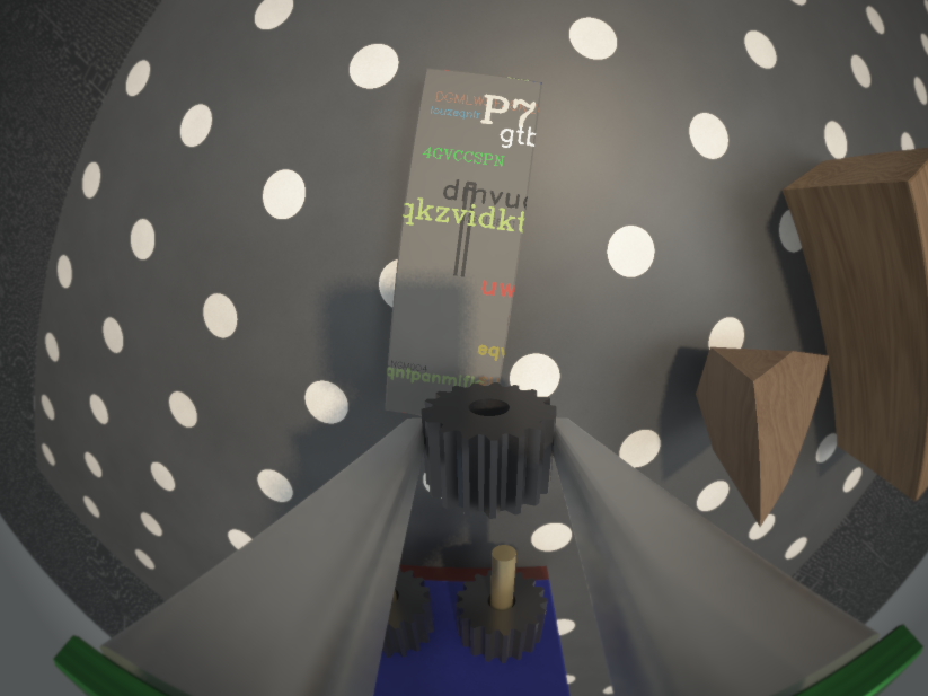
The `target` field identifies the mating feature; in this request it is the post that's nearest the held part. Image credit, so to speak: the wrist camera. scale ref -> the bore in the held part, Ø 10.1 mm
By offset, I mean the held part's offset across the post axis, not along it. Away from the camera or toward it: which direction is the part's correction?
Away from the camera.
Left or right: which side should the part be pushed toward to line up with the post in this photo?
right
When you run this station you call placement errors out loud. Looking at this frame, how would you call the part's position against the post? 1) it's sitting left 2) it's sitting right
1
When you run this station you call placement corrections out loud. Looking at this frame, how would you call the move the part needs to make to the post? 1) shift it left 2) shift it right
2
